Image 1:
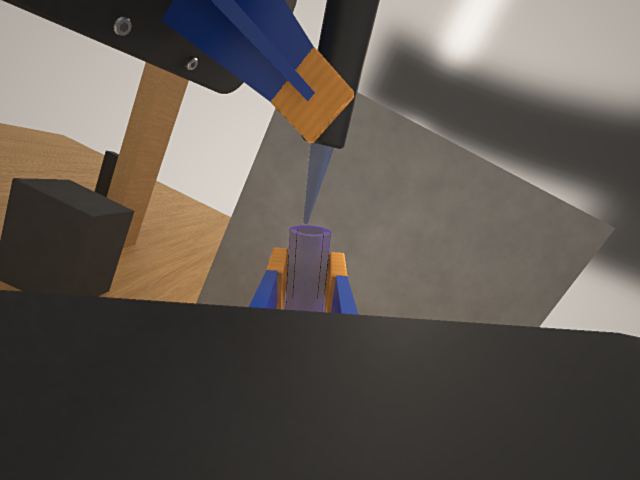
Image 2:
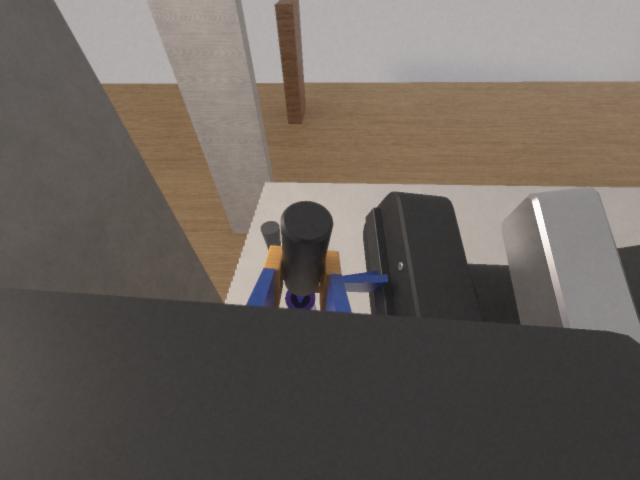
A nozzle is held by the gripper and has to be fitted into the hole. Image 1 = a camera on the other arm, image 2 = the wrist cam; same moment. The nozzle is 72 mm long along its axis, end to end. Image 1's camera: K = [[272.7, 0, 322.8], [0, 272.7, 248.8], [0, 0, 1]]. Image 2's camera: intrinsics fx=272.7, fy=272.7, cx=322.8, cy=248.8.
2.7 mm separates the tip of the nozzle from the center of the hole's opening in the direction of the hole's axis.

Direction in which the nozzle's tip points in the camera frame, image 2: [-0.10, 0.48, 0.87]
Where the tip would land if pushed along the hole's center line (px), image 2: (300, 302)
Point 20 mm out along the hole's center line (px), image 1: (315, 176)
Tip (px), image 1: (305, 223)
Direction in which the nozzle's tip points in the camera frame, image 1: [-0.23, 0.91, 0.36]

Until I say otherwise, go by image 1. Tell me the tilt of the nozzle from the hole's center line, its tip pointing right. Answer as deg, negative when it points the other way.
-8

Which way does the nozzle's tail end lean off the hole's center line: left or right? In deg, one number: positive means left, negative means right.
-8
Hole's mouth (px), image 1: (310, 230)
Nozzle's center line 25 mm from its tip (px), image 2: (301, 282)
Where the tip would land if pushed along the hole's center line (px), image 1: (304, 230)
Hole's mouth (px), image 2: (300, 298)

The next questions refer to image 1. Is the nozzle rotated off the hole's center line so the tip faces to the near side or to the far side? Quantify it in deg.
3° to the far side

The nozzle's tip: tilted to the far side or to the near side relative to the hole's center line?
Far side
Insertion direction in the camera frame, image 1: [-0.09, 0.95, 0.31]

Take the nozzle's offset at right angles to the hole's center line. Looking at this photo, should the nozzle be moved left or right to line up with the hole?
It should be moved right.

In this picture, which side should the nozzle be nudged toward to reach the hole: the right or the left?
It should be nudged toward the right.
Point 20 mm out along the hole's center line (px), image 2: (299, 289)
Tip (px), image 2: (300, 301)

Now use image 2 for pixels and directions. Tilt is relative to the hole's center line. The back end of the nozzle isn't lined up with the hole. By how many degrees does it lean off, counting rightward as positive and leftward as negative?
+3°

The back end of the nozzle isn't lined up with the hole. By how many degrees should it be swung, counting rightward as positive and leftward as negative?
-3°
